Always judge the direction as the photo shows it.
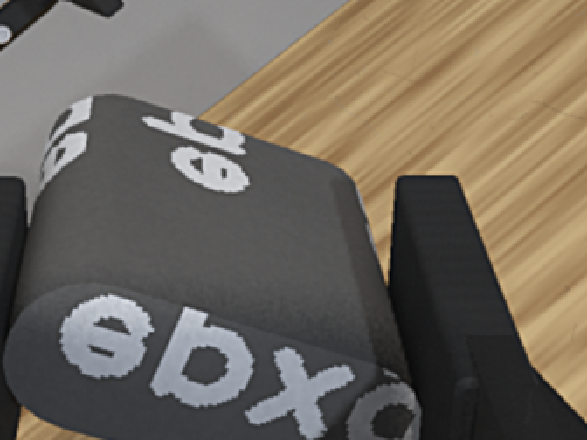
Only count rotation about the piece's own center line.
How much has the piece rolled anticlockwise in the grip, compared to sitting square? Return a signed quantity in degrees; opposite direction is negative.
-21
